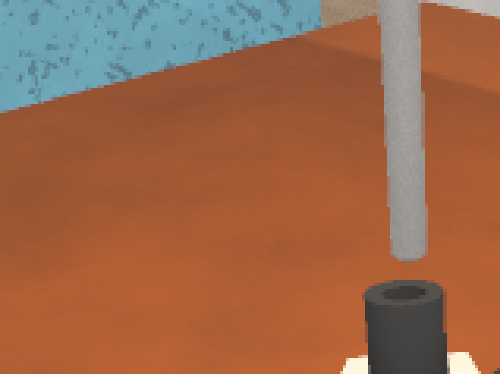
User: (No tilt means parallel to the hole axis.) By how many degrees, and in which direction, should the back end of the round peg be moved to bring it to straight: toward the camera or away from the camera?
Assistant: 11°, away from the camera

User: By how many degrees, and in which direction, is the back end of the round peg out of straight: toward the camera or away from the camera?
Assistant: 11°, toward the camera

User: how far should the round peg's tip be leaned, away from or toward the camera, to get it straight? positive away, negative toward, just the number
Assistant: -11°

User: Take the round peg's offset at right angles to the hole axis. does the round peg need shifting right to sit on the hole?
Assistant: no

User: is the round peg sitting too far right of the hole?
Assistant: yes

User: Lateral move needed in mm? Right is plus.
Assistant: -1 mm
